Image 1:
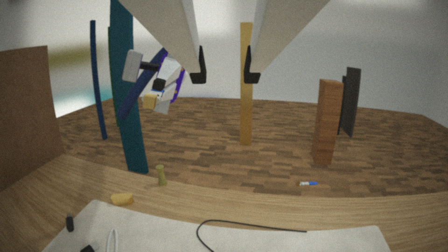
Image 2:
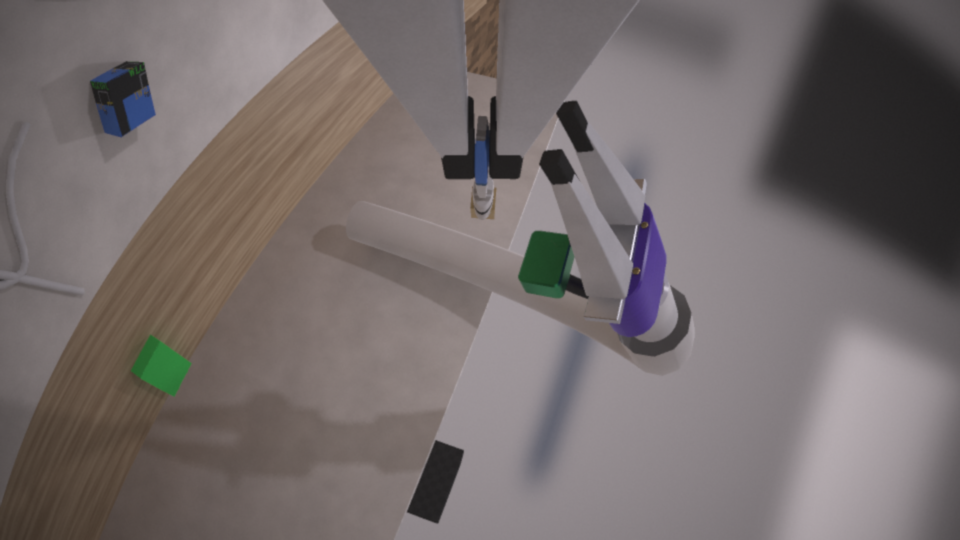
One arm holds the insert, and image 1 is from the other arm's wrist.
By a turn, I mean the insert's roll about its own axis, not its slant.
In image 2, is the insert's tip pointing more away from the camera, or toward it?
Away

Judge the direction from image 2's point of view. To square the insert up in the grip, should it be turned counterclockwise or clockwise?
Counterclockwise
